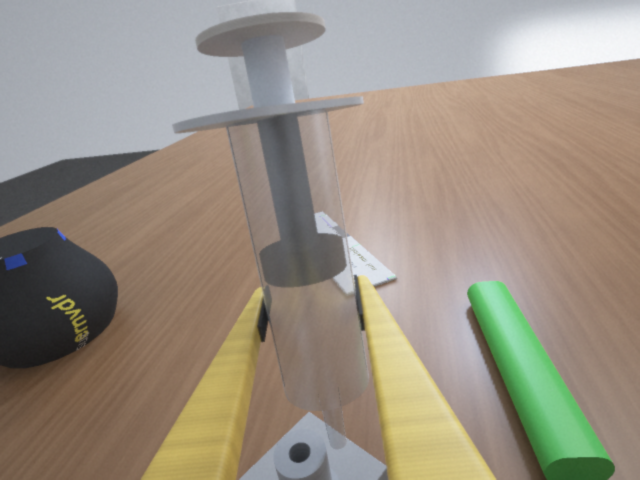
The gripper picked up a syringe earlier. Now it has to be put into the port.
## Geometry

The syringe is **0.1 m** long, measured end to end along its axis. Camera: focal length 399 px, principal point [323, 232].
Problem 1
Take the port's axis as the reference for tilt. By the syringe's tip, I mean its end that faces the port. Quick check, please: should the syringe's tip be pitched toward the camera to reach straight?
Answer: No
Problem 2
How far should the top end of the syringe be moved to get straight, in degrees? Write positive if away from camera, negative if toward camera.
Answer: -10°
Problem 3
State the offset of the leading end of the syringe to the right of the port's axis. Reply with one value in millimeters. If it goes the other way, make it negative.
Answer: 10
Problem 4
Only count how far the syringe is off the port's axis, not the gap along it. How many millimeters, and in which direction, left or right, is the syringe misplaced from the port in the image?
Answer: 10 mm, right
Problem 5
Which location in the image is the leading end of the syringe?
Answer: [338, 442]
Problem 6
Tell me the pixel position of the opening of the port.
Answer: [299, 452]
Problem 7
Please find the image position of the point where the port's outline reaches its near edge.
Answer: [301, 462]
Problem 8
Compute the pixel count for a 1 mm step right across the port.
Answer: 3.9
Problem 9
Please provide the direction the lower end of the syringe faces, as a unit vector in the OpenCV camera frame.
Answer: [0.16, 0.95, 0.25]
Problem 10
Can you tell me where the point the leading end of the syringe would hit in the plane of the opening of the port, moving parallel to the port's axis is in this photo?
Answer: [338, 444]
